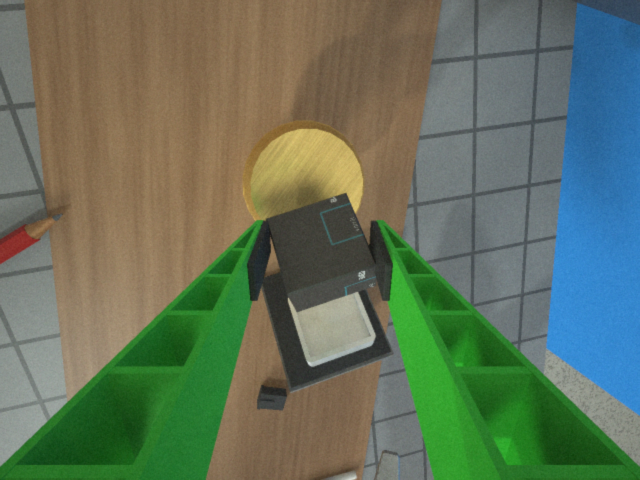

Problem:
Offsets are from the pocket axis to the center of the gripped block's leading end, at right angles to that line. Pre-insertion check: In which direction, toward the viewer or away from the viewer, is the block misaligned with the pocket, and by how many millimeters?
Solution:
Away from the viewer, 2 mm

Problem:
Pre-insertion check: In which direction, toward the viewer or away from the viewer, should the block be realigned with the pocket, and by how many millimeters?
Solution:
Toward the viewer, 2 mm

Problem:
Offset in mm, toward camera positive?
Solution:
-2 mm

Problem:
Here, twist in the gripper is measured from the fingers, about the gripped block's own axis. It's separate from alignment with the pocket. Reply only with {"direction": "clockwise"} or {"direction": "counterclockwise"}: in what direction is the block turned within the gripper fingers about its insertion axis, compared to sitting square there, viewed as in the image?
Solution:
{"direction": "counterclockwise"}

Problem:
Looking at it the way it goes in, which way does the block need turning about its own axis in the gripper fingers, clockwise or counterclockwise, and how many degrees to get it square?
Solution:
17.5° clockwise

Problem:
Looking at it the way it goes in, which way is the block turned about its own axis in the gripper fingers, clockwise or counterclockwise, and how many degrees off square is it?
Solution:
17.5° counterclockwise

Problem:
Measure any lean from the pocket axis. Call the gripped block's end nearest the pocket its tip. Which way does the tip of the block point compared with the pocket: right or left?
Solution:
Right
